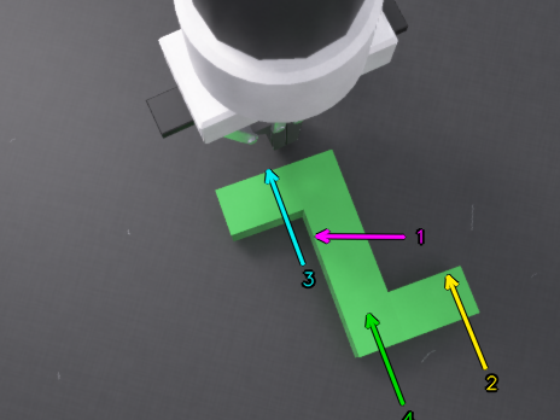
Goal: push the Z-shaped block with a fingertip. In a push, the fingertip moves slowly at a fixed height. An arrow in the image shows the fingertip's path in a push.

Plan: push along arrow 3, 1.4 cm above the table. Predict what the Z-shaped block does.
It slides, and turns clockwise by about 15° (seen from above).
